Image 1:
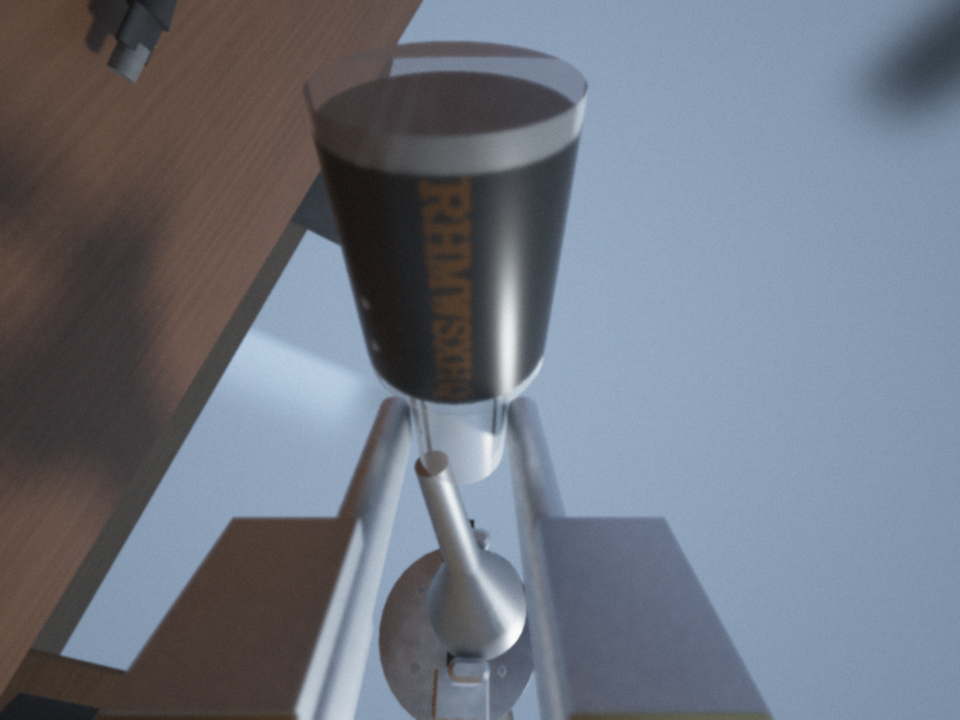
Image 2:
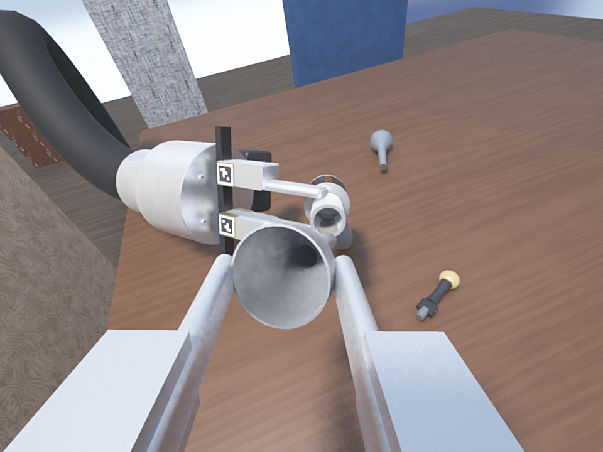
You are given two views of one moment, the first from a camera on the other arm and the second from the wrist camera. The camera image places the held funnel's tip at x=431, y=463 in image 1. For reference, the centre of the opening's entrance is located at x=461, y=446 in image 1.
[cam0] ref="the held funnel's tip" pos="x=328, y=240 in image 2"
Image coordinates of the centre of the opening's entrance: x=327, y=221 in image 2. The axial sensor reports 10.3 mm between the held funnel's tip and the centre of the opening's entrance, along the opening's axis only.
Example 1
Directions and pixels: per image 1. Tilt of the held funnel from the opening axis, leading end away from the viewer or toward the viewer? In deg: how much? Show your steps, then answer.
Leading end at x=431, y=463
50 mm back along its center line: x=464, y=565
If it were straight, that would be at x=440, y=532
The difference has a component of 38.0 px toward the viewer
At about 2.93 px/mm, that's 38.0 / 2.93 = 13.0 mm
Its back end leans asin(13.0 / 50) = 15° that way, so its leading end points away from the viewer
Final answer: away, 15°

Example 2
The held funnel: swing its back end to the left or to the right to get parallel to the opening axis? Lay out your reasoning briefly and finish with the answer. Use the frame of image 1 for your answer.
Leading end at x=431, y=463
50 mm back along its center line: x=464, y=565
If it were straight, that would be at x=440, y=532
The difference has a component of 20.9 px to the right
At about 2.88 px/mm, that's 20.9 / 2.88 = 7.3 mm
Its back end leans asin(7.3 / 50) = 8° that way, so its leading end points to the left
Final answer: left

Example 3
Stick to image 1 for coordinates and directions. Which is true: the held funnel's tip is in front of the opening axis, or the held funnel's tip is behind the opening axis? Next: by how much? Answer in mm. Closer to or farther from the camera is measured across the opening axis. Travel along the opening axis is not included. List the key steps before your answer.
Image 1: leading end at x=431, y=463, opening at x=461, y=446
Image 2: leading end at x=328, y=240, opening at x=327, y=221
Let g be the gap along the axis, d the offset away from image 1's camera, and s the offset to the right in image 1
s ≈ -8.4 mm
In image 1 it looks 4.4 mm out along the axis: 0.52 g - 0.85 d - 0.06 s = 4.4
In image 2 it looks -0.4 mm across the axis (right is positive): 0.97 d + 0.24 s = -0.4
Solving: g = 10.2 mm, d = 1.7 mm
Final answer: behind, 1.7 mm
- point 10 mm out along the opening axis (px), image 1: x=461, y=465
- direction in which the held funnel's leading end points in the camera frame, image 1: [-0.18, -0.82, -0.54]
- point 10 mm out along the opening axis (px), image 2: x=328, y=226
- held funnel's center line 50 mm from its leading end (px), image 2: x=303, y=258
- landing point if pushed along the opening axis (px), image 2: x=328, y=234
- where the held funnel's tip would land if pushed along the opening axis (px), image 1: x=428, y=443
